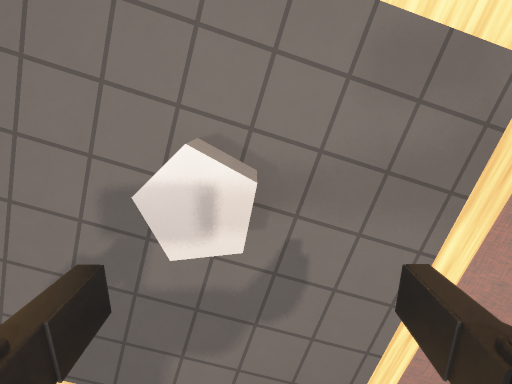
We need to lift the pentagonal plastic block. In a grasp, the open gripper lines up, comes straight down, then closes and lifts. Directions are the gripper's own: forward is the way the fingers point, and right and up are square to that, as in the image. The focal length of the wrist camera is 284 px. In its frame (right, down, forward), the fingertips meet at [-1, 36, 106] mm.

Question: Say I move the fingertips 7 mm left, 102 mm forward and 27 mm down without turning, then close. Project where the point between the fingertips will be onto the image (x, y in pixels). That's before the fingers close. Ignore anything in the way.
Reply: [243, 237]

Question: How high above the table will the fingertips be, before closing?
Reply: 8 mm

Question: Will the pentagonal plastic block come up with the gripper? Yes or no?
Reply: No

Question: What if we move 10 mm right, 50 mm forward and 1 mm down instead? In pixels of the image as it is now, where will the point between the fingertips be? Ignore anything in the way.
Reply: [271, 235]

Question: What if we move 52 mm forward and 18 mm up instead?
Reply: [253, 200]
